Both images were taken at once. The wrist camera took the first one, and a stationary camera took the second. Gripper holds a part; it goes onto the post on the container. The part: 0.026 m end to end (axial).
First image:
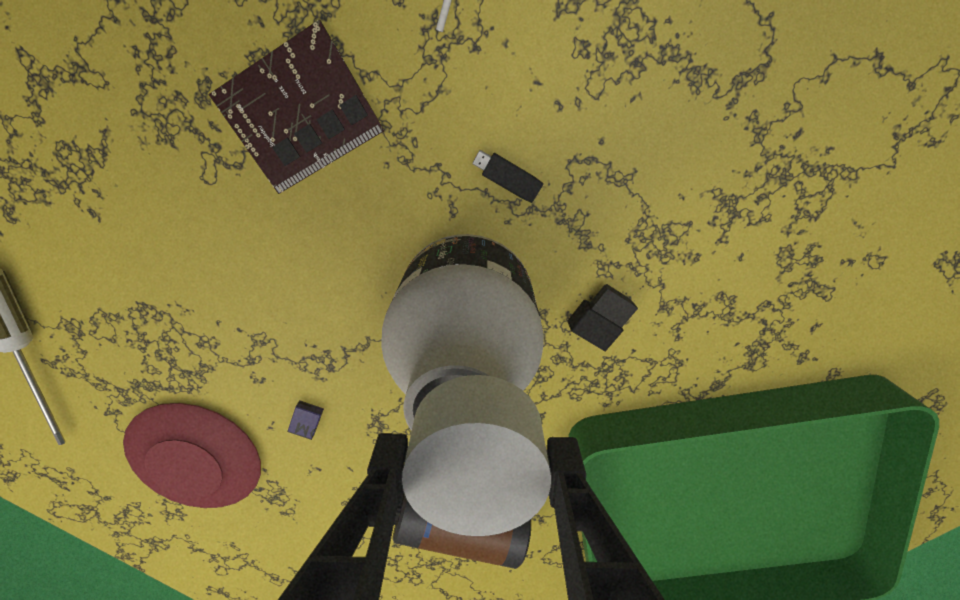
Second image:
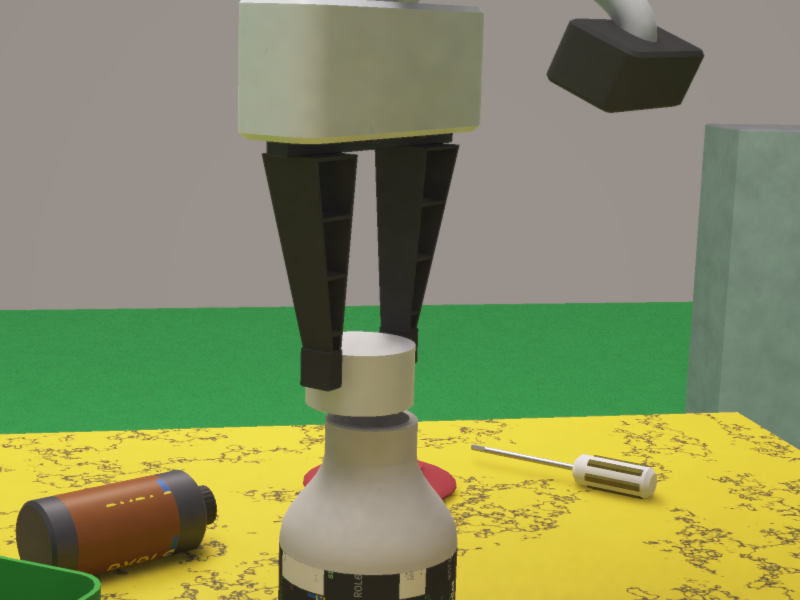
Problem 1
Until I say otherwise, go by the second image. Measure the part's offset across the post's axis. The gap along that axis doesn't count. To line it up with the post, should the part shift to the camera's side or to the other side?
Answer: the other side

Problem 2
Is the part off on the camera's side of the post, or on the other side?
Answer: the camera's side

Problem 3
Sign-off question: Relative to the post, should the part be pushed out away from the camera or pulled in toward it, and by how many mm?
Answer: Out away from the camera, 6.1 mm

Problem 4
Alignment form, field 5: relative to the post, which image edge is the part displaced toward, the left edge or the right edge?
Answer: Left edge
